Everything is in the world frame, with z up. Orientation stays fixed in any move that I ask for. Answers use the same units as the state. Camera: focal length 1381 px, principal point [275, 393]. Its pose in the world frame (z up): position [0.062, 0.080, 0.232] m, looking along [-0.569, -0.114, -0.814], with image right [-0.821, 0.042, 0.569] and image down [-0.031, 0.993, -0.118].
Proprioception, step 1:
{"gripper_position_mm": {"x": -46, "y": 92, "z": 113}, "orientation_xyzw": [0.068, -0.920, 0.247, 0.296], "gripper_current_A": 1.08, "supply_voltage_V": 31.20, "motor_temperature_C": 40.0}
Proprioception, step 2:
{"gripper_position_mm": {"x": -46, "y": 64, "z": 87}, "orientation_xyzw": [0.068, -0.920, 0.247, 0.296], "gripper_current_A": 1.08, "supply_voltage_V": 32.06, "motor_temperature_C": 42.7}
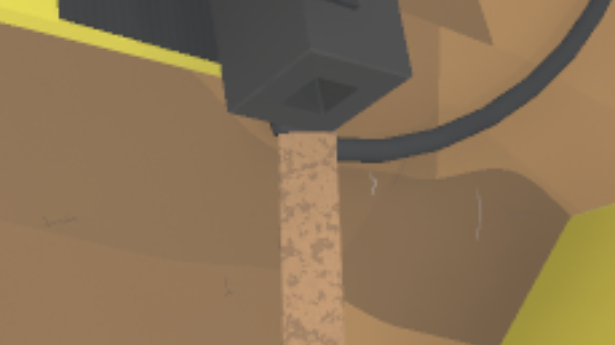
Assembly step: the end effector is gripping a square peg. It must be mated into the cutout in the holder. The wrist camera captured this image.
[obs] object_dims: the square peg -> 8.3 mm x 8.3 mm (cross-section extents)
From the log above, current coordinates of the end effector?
{"x": -46, "y": 64, "z": 87}
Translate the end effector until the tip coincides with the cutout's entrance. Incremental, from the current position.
{"x": -7, "y": -11, "z": -5}
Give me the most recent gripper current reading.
1.08 A
